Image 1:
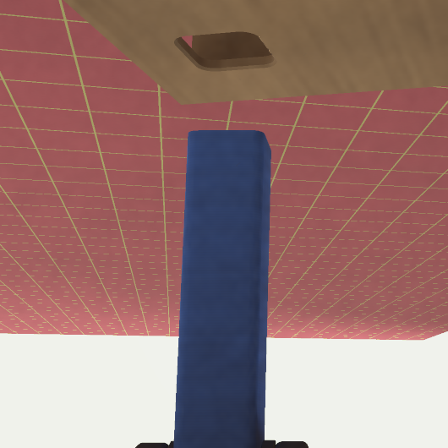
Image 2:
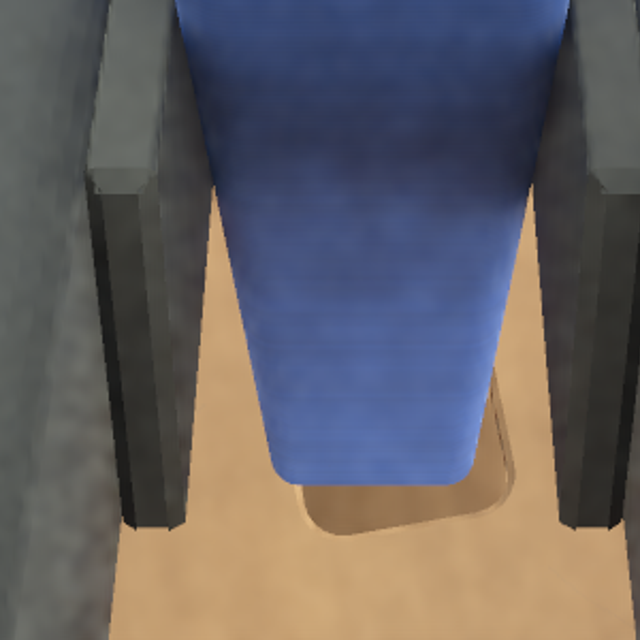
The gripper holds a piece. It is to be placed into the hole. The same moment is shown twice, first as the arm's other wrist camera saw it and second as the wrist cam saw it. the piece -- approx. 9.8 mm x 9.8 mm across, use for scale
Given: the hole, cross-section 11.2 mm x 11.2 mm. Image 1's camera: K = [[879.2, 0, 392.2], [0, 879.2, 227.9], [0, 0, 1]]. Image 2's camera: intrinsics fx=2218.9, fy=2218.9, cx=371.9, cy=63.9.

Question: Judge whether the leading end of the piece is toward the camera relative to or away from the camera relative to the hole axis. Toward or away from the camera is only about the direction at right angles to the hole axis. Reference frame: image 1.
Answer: Toward
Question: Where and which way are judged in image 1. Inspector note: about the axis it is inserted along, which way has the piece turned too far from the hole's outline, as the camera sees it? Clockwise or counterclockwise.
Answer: clockwise
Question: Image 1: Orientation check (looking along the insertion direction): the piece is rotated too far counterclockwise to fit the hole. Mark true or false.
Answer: False
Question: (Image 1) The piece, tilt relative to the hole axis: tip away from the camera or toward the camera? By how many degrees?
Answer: 0°
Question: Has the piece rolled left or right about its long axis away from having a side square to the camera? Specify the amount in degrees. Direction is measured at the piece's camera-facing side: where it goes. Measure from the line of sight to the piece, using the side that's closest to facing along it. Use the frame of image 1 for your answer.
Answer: Left, 10°
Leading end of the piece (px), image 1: (231, 142)
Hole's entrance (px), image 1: (226, 52)
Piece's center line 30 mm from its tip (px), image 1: (223, 371)
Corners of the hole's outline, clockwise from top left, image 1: (171, 38), (252, 31), (278, 65), (203, 71)
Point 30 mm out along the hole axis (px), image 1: (218, 267)
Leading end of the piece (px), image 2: (372, 385)
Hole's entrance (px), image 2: (394, 421)
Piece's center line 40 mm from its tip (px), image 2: (372, 92)
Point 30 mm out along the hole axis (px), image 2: (401, 264)
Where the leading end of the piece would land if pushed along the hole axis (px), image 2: (372, 442)
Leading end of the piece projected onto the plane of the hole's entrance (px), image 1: (234, 49)
